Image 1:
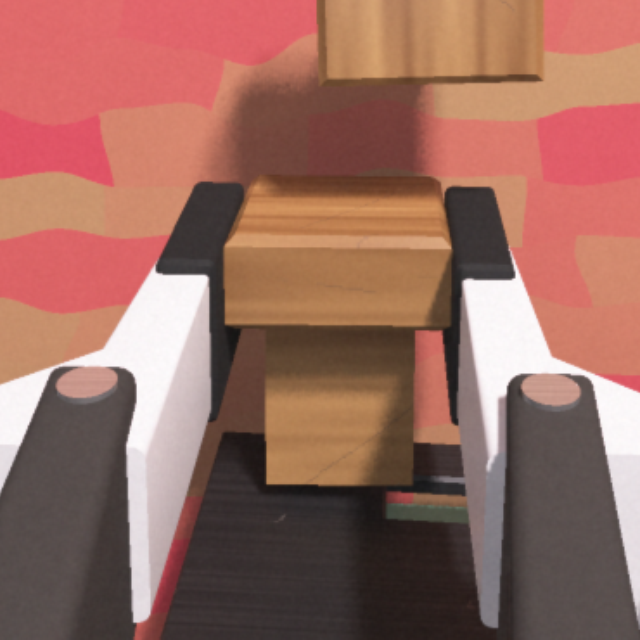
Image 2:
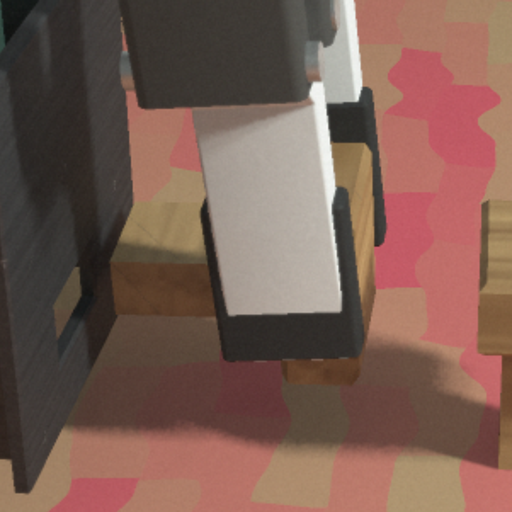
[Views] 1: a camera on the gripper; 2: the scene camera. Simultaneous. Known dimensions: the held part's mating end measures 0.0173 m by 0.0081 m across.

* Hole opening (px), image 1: (460, 499)
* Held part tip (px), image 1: (340, 465)
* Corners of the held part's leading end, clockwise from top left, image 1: (273, 446), (411, 448), (412, 485), (266, 484)
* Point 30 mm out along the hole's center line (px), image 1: (479, 260)
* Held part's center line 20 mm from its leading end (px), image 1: (342, 309)
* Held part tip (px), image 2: (125, 256)
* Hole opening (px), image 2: (76, 301)
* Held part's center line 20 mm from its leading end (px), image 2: (270, 260)
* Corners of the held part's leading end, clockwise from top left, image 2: (135, 201), (140, 252), (115, 314), (109, 261)
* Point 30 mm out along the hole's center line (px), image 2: (302, 319)
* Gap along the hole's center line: 2.7 mm
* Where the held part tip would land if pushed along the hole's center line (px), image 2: (106, 255)
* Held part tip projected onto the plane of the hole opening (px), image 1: (339, 486)
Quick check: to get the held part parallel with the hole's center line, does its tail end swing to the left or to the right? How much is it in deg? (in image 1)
3° right
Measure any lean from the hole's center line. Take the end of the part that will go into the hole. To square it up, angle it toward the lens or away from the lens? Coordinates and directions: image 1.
Toward the lens
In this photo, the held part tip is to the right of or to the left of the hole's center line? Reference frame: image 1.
Left
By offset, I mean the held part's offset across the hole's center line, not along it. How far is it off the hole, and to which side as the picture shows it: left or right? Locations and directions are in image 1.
14.8 mm to the left
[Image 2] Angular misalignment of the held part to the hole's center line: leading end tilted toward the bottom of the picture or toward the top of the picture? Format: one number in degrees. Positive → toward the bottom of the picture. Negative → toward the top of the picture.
3
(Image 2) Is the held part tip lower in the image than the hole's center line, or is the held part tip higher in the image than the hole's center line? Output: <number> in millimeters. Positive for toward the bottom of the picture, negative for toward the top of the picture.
-6.4
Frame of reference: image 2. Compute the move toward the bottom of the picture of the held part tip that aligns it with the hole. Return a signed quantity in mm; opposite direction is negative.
6.4
